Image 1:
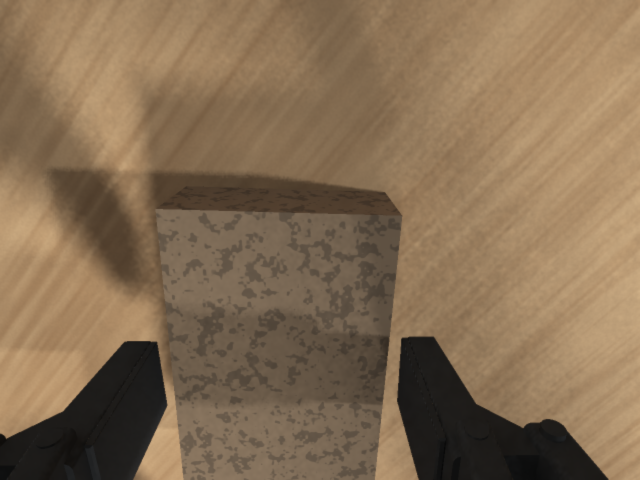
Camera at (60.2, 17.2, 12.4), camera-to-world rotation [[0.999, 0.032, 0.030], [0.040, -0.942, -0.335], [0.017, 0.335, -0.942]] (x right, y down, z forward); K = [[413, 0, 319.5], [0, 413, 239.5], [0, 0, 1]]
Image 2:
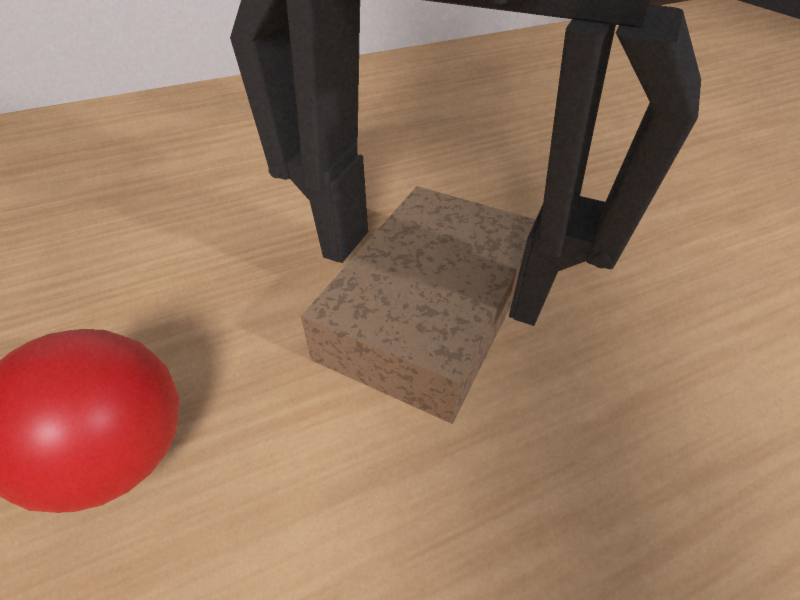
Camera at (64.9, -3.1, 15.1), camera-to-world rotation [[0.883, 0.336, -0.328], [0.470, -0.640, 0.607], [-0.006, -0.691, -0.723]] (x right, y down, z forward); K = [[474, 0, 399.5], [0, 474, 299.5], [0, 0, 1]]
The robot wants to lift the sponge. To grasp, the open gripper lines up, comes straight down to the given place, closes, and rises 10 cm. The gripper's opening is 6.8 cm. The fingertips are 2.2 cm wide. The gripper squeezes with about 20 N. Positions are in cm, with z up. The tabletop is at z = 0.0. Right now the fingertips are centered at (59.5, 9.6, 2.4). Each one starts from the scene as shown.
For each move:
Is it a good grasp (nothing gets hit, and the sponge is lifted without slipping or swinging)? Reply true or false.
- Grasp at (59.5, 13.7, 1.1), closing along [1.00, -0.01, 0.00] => true
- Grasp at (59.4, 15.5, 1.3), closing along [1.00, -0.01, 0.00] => false
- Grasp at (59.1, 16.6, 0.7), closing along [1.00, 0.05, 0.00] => false
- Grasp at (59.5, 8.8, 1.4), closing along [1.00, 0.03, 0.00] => true
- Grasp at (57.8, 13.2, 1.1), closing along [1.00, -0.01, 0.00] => false
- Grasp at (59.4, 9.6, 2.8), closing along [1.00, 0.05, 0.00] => false
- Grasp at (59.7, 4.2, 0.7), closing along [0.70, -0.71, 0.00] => false
